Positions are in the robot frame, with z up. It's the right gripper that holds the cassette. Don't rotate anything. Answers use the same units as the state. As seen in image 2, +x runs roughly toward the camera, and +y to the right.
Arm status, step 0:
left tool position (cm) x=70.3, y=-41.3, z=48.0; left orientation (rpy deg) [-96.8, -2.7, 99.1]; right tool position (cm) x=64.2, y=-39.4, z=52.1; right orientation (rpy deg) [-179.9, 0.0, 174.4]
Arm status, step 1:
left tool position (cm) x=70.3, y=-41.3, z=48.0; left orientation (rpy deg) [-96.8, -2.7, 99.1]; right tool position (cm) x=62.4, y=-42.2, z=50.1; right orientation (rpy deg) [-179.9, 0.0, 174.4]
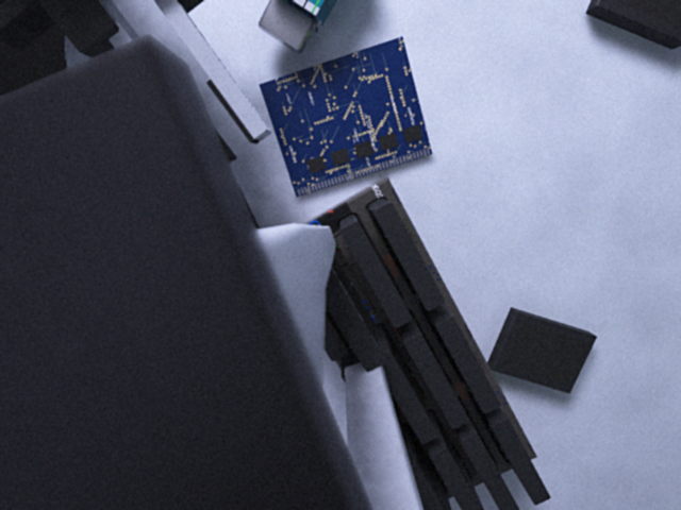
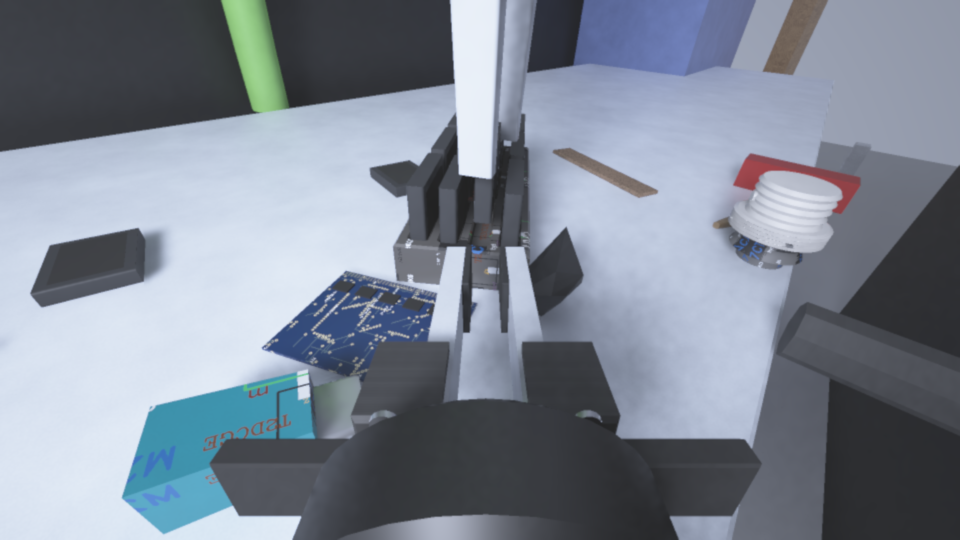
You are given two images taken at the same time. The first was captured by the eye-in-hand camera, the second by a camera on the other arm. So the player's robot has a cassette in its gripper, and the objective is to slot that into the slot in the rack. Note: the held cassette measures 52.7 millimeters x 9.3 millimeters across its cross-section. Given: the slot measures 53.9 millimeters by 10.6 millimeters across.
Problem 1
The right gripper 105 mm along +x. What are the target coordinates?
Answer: x=72.9, y=-42.2, z=50.1
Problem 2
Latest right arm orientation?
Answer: [-179.9, 0.0, 174.4]
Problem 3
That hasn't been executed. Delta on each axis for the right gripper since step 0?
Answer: x=-1.8, y=-2.8, z=-2.0
